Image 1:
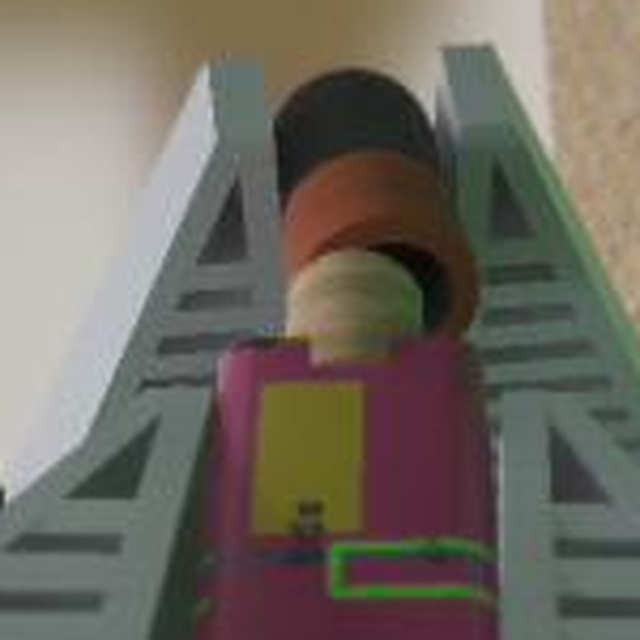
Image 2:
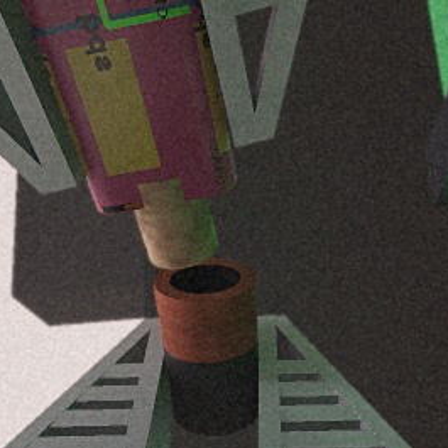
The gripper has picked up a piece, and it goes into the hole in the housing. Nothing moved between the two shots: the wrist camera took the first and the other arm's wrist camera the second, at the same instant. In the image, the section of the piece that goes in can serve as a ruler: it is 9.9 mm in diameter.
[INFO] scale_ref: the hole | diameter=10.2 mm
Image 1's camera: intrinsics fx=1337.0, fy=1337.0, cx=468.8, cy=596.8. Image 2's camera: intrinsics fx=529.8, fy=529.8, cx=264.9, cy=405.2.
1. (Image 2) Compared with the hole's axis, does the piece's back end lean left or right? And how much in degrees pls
Left, 8°
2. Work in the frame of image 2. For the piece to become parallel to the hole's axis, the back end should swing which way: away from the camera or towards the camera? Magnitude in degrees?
Away, 4°
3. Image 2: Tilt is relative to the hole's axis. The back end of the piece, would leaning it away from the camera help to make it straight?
Yes
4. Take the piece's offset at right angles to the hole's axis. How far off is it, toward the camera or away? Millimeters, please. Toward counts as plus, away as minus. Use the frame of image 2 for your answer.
-2.5 mm
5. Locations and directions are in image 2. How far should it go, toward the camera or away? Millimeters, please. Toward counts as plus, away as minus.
+2.5 mm
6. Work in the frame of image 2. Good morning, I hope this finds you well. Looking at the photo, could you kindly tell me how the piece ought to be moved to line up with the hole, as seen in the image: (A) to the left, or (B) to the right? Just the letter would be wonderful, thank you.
B
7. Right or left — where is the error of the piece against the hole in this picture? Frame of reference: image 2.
Left
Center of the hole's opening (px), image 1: [388, 299]
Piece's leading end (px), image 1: [355, 301]
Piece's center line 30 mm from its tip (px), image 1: [350, 624]
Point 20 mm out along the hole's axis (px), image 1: [429, 470]
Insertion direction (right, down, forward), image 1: [-0.18, -0.72, 0.67]
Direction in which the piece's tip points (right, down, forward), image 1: [-0.04, -0.79, 0.61]
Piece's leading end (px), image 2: [184, 252]
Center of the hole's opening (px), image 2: [205, 278]
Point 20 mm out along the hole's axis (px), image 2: [190, 121]
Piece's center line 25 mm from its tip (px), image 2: [127, 45]
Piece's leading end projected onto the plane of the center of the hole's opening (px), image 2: [186, 272]
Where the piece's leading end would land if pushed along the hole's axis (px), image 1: [350, 278]
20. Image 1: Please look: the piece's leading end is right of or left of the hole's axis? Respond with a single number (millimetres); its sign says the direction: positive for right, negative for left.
-2.5
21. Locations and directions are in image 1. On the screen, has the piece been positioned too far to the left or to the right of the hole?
It has been positioned too far to the left.
